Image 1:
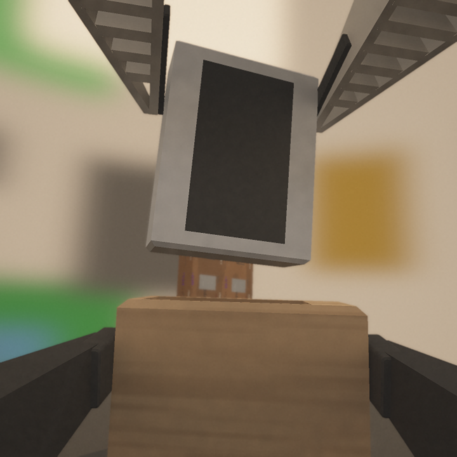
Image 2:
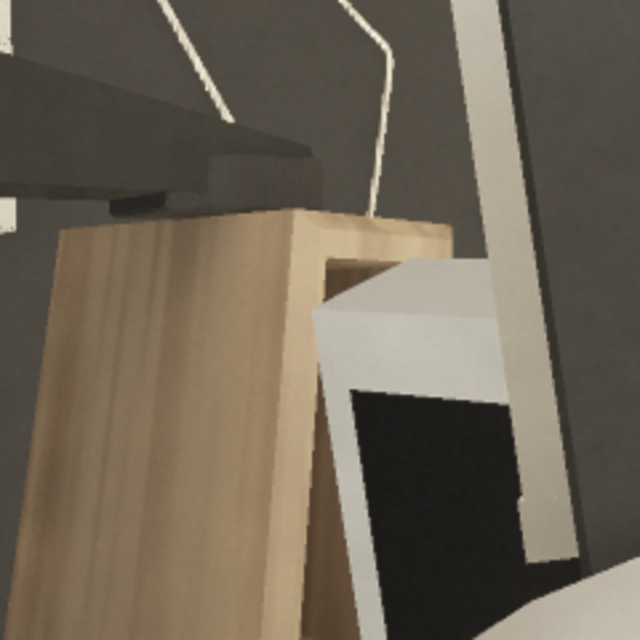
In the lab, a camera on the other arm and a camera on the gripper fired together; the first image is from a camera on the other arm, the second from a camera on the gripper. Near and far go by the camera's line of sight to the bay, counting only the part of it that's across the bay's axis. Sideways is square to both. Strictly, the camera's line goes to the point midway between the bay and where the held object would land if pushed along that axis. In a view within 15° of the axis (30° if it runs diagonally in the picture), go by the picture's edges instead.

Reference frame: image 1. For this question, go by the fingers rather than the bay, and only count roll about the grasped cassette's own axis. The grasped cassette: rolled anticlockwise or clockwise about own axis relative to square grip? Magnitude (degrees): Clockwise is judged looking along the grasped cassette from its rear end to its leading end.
Anticlockwise, 5°
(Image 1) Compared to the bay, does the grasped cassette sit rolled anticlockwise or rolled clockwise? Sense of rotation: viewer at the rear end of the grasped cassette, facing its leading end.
Anticlockwise
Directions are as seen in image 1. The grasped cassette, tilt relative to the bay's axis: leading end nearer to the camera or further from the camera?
Nearer
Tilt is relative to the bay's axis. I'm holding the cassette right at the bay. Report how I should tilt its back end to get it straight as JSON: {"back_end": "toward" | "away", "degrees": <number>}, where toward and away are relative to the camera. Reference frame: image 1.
{"back_end": "toward", "degrees": 3}
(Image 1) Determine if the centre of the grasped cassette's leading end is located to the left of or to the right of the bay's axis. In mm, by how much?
Left, 0.7 mm
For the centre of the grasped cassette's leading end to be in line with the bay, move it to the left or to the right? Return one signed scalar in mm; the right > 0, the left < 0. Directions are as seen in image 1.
0.7
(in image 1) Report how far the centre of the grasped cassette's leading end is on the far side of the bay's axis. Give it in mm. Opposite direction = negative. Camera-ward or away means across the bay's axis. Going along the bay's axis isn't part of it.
-11.0
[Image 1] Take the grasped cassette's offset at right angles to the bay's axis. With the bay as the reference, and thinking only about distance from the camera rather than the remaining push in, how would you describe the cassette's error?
Closer to the camera than the target
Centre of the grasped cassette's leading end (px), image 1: [226, 258]
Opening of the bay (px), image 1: [227, 300]
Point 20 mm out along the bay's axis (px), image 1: [229, 238]
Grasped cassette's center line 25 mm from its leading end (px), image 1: [233, 177]
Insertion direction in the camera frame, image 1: [-0.03, 0.99, -0.13]
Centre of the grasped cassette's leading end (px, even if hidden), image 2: [385, 477]
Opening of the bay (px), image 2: [373, 459]
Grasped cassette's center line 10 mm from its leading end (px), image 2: [455, 487]
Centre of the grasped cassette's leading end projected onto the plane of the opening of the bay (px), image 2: [307, 470]
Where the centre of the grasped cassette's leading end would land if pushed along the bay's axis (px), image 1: [225, 301]
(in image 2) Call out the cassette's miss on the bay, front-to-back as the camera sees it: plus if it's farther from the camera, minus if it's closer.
-10.9 mm
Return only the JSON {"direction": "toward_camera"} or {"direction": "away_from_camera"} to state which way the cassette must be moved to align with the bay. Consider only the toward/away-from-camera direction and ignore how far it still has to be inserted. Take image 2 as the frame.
{"direction": "away_from_camera"}
